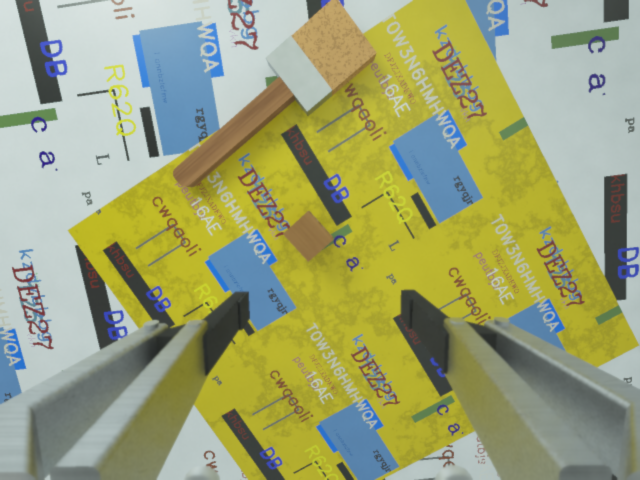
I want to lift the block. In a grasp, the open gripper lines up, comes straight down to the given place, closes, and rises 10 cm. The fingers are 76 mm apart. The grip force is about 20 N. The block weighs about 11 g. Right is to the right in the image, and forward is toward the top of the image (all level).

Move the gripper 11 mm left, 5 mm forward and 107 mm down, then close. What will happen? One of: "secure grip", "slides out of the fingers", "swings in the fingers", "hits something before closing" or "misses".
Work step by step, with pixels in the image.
Open fingertips: (269, 256) and (355, 255)
Their height above the table: 8 mm
Way in: clear.
The fingers overlap it by 13 mm from their tips.
They meet a corner or a slope.
That's too steep for friction to hold.
Answer: slides out of the fingers

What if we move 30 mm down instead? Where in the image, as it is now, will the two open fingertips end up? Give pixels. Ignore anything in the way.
(262, 287) and (386, 285)

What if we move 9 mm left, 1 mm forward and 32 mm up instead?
(206, 332) and (400, 330)

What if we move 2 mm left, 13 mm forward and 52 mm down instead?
(266, 258) and (377, 257)

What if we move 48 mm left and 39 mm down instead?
(191, 282) and (308, 281)

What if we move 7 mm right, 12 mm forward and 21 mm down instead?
(271, 272) and (403, 270)

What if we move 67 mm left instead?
(118, 304) and (266, 302)

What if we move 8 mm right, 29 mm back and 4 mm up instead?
(265, 362) and (416, 361)
